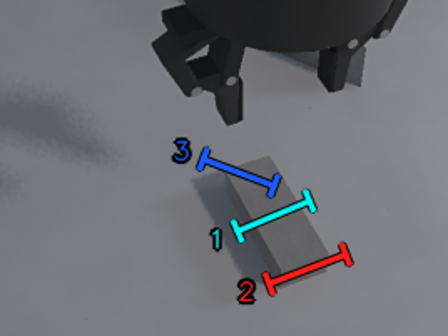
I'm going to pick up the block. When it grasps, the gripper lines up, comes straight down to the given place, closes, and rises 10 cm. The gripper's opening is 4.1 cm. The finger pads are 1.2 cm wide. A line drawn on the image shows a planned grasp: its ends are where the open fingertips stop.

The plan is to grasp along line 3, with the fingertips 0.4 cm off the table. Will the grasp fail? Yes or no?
Yes
